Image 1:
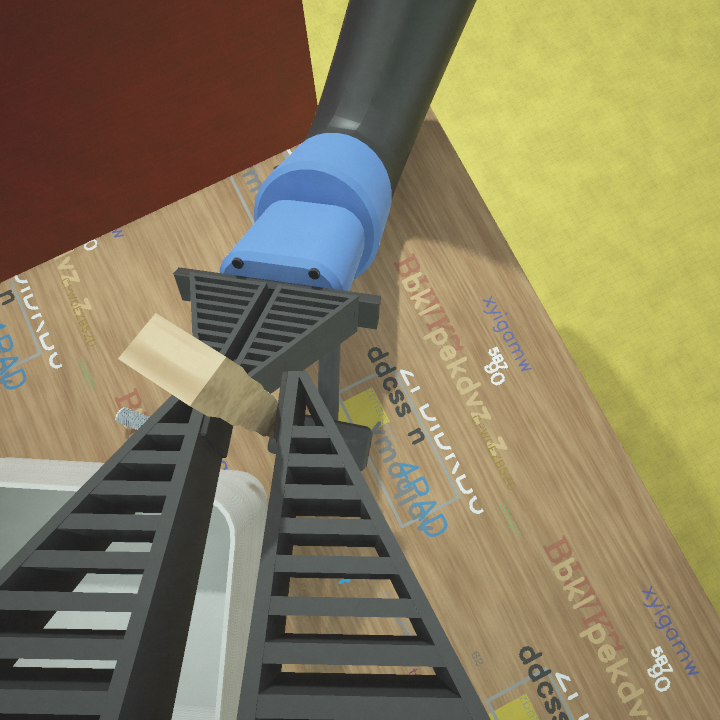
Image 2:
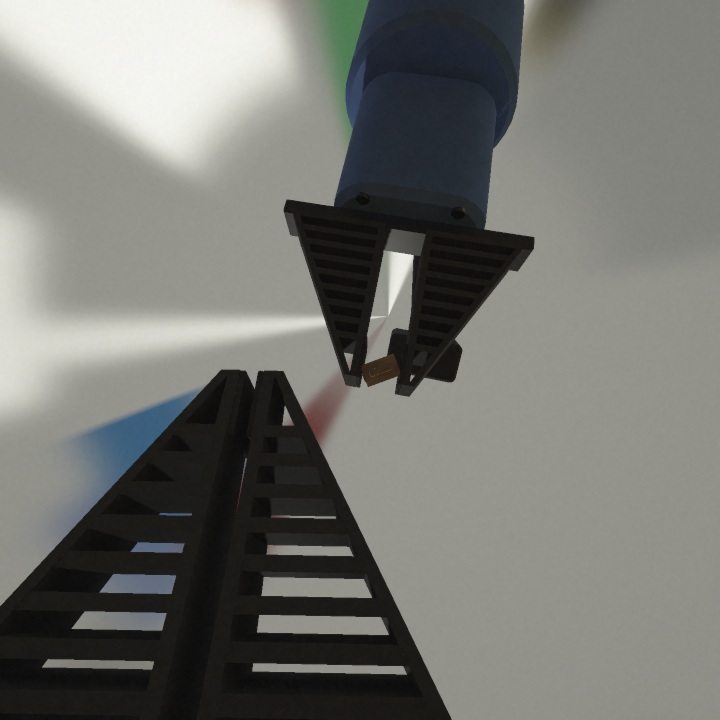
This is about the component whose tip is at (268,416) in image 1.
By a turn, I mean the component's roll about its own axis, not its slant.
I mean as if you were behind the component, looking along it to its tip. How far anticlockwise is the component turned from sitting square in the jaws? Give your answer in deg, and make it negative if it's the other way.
-30

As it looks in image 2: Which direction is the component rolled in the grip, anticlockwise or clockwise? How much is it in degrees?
anticlockwise, 30 deg

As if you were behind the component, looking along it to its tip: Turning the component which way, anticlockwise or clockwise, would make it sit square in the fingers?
anticlockwise

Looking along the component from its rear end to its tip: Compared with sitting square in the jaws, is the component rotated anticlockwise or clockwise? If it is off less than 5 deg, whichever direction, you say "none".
clockwise
